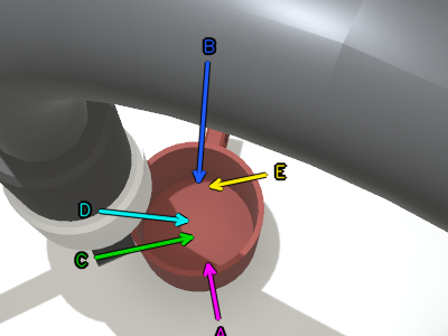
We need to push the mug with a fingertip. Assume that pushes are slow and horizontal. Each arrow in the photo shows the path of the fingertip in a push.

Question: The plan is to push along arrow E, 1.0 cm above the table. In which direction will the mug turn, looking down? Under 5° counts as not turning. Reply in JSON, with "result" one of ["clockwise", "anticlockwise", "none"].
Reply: {"result": "anticlockwise"}
